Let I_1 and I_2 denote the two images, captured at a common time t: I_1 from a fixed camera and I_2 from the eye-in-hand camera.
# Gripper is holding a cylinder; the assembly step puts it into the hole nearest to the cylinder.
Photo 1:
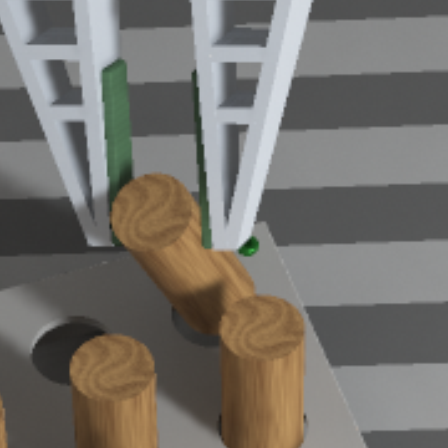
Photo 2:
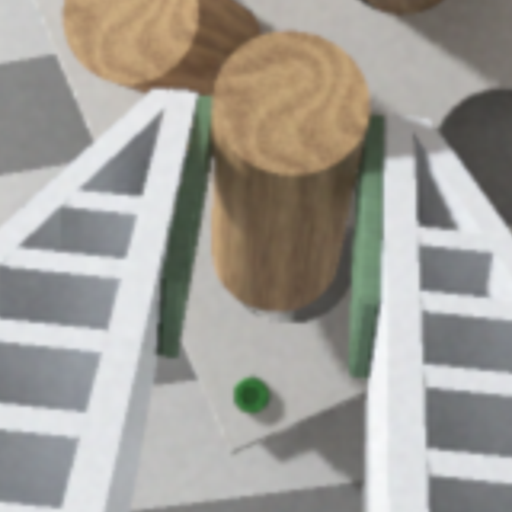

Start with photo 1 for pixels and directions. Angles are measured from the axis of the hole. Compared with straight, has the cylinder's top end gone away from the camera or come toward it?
Toward

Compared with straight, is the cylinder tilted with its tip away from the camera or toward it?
It's tilted with its tip away from the camera.

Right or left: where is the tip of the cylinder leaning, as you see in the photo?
right

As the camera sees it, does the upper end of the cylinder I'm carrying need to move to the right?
Yes

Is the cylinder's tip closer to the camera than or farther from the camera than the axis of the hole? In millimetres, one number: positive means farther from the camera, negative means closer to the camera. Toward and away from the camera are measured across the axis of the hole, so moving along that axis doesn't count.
-1
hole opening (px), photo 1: (214, 313)
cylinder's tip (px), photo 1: (217, 297)
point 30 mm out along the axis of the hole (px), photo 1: (212, 212)
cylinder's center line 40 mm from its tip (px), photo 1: (157, 220)
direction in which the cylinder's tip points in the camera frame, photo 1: [0.34, 0.39, 0.86]
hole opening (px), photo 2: (289, 255)
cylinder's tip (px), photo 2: (275, 251)
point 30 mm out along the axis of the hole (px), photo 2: (234, 252)
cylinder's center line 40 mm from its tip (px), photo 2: (290, 117)
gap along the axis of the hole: 5 mm
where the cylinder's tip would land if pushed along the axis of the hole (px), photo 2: (284, 251)
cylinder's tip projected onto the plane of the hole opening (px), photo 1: (217, 315)
